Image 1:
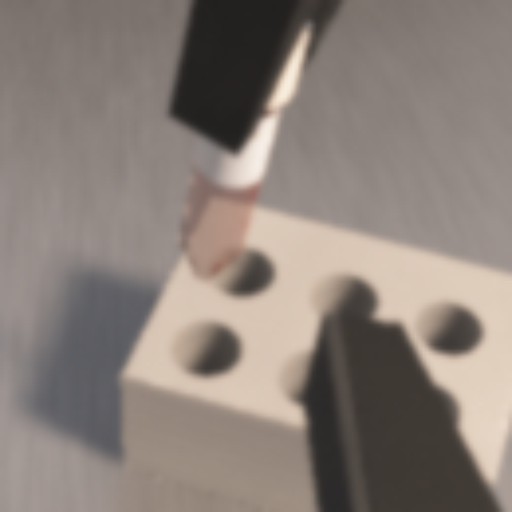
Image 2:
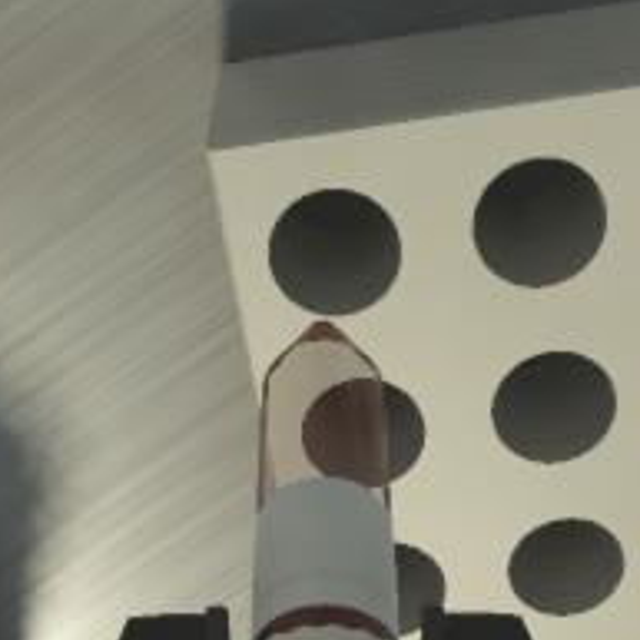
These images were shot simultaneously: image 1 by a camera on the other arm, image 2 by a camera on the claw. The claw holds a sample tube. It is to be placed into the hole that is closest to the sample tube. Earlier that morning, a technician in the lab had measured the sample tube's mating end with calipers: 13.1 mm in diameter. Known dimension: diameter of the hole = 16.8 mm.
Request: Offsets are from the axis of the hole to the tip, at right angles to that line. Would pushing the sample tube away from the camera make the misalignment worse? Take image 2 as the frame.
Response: No
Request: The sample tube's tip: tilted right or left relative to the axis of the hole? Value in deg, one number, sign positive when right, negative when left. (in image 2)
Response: 0
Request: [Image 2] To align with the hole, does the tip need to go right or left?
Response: right
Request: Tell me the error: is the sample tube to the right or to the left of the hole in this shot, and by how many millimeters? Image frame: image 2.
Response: To the left, 1.5 millimeters
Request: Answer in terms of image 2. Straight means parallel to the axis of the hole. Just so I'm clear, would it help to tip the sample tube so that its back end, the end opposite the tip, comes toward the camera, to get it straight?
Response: Yes
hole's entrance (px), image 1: (206, 348)
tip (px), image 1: (202, 276)
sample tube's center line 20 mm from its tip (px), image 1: (217, 213)
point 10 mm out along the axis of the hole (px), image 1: (207, 319)
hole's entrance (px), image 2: (334, 254)
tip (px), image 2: (322, 332)
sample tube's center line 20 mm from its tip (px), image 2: (323, 439)
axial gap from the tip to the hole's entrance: 25.1 mm
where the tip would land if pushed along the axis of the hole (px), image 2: (322, 248)
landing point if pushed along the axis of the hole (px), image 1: (200, 351)
